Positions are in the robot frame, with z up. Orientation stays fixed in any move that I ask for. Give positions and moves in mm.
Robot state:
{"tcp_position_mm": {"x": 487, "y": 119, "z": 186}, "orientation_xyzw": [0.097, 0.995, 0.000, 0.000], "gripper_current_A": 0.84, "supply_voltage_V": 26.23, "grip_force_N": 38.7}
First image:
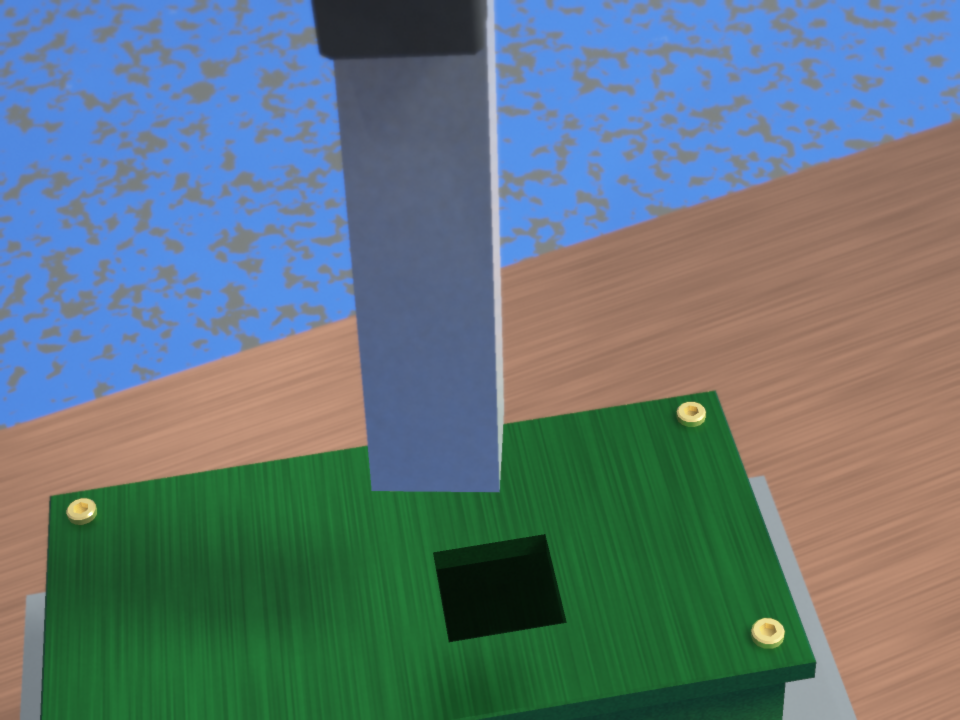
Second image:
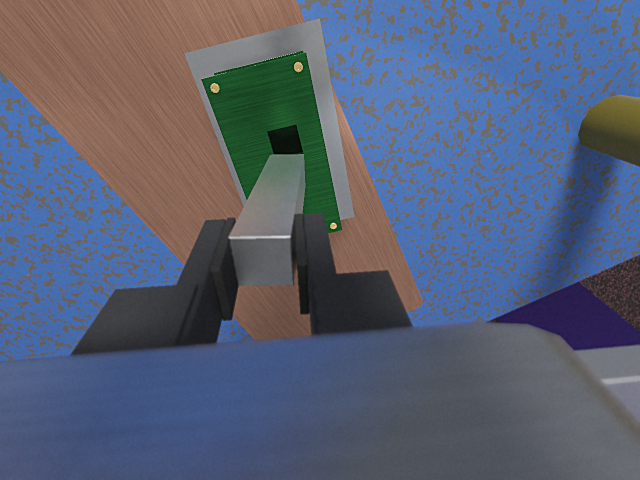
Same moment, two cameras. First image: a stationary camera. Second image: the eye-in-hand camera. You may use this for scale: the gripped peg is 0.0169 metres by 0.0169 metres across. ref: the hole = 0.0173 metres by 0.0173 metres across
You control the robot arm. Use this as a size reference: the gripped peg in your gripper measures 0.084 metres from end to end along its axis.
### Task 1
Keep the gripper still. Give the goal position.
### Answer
{"x": 487, "y": 119, "z": 186}

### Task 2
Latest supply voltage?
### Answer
26.23 V
